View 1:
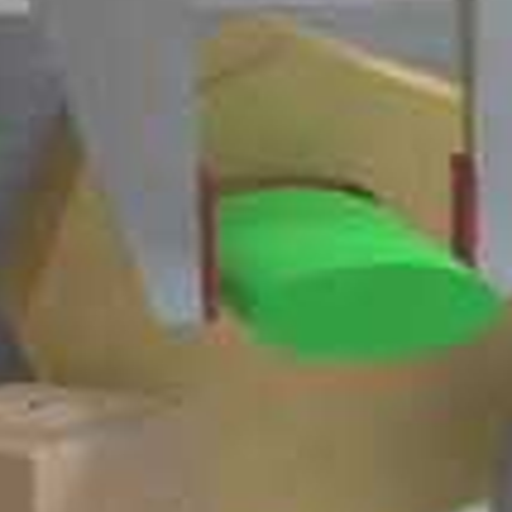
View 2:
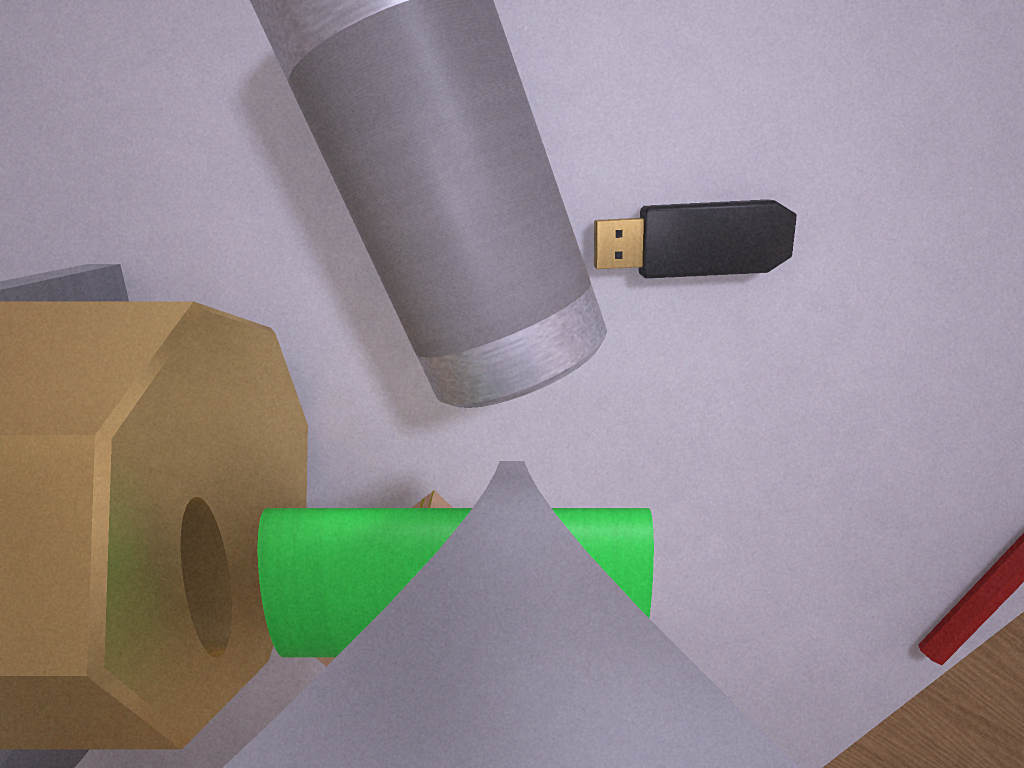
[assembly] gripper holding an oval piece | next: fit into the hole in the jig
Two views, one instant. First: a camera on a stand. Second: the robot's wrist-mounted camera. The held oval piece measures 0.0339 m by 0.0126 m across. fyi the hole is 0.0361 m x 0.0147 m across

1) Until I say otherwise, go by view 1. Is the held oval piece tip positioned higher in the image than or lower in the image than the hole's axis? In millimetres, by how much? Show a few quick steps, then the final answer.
Leading end at (278, 229), hole at (268, 220)
Gap along the axis ≈ 13.4 mm
Pushed straight in, it lands at (263, 216)
Its miss has a component of 3.5 px toward the top of the picture
Scale that way ≈ 6.23 px/mm
Offset = 3.5 / 6.23 = 0.6 mm
=> Higher, 0.6 mm
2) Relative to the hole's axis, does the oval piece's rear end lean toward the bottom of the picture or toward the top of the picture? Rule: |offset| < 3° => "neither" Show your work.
Leading end at (278, 229)
50 mm back along its center line: (343, 283)
If it were straight, that would be at (344, 282)
The difference has a component of 1.4 px toward the bottom of the picture
At about 7.0 px/mm, that's 1.4 / 7.0 = 0.2 mm
Its rear end leans asin(0.2 / 50) = 0° that way
=> neither
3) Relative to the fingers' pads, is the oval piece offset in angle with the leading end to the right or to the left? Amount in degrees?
0°
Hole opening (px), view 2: (208, 579)
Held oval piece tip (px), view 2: (276, 585)
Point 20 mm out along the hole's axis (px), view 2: (310, 579)
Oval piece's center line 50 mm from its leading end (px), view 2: (532, 585)
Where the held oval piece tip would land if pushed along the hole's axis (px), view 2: (207, 585)
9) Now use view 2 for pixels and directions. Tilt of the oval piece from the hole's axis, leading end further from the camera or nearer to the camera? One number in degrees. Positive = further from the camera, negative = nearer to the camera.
0
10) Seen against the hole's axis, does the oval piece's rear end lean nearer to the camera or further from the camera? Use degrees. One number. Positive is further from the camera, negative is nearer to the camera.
0
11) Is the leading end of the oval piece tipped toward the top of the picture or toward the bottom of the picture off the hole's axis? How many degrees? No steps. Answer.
0°
